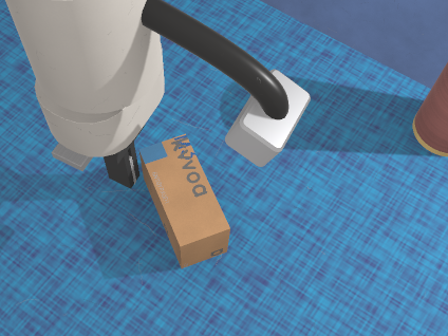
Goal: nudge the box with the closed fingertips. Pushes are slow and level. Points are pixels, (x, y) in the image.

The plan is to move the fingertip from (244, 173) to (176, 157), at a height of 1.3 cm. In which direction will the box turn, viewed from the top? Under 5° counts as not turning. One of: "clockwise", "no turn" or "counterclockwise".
counterclockwise
